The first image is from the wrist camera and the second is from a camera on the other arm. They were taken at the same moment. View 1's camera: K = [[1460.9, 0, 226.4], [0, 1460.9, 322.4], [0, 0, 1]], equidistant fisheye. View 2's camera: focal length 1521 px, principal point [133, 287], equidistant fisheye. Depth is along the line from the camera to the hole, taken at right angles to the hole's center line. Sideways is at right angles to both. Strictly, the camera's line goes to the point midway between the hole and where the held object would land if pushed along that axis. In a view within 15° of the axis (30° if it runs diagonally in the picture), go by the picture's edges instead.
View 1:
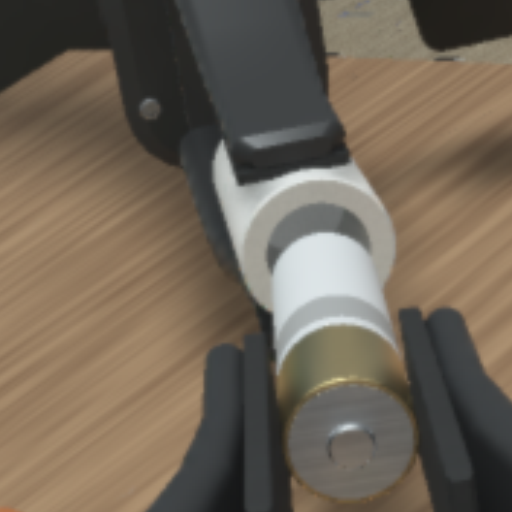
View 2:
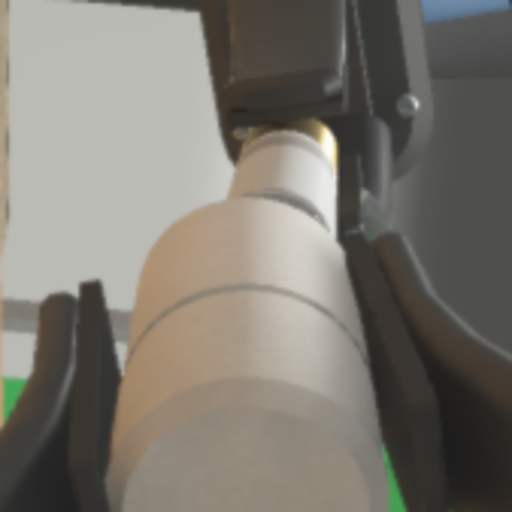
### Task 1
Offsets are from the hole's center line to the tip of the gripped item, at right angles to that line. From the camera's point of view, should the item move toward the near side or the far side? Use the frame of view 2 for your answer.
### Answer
Toward the near side.

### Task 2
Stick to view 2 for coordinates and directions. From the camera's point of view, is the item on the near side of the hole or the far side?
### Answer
The far side.

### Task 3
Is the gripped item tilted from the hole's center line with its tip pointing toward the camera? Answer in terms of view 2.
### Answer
Yes

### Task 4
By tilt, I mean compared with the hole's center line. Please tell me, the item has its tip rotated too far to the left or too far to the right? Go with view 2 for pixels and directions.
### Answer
Too far to the left.

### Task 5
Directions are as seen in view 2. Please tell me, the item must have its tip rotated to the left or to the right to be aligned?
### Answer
To the right.

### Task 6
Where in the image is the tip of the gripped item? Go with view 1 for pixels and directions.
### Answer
[324, 282]

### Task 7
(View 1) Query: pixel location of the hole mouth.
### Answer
[318, 253]

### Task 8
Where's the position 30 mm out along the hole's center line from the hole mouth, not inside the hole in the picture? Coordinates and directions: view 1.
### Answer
[355, 331]

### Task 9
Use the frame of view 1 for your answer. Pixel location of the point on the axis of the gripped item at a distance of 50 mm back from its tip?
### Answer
[351, 443]

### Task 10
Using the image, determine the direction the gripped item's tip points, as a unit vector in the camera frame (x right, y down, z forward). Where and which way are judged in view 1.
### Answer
[0.01, -0.35, 0.94]

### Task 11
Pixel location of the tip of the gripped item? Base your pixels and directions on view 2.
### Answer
[273, 246]

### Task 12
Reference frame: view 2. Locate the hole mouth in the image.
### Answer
[246, 299]

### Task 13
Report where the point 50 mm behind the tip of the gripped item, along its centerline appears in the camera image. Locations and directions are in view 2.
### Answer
[288, 157]

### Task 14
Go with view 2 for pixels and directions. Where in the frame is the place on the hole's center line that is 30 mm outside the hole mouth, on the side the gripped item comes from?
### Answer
[245, 206]

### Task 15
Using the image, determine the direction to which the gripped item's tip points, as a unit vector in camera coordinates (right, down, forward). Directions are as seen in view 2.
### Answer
[-0.13, 0.30, -0.95]

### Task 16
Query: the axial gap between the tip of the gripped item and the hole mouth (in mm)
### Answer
19.2 mm

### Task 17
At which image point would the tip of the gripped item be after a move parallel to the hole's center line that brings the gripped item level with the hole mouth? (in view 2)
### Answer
[277, 311]

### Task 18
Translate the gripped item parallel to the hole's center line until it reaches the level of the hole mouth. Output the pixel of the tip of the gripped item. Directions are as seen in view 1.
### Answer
[303, 236]

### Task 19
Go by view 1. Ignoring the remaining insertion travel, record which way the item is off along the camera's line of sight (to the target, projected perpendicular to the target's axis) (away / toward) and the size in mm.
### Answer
Toward, 3.4 mm

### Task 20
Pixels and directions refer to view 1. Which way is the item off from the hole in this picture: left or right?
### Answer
left
